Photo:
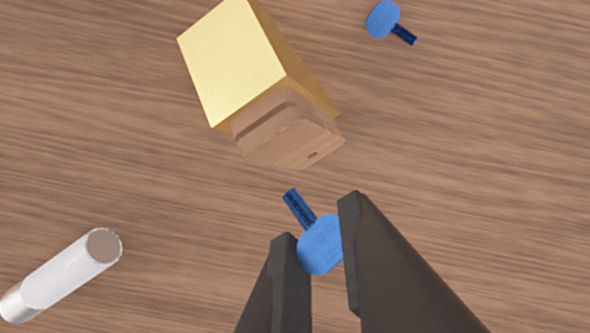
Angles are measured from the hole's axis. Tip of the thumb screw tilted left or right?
Left
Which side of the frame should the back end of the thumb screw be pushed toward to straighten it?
Left
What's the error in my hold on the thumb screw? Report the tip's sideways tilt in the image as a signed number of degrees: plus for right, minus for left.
-11°
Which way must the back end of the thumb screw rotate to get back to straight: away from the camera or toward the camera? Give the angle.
Away from the camera, 11°
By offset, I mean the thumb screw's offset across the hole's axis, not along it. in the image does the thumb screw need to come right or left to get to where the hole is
right
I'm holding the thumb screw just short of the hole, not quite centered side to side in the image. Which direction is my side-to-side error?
Leftward.
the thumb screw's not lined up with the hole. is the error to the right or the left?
to the left
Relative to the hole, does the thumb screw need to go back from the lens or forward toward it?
Back from the lens, 46 mm.
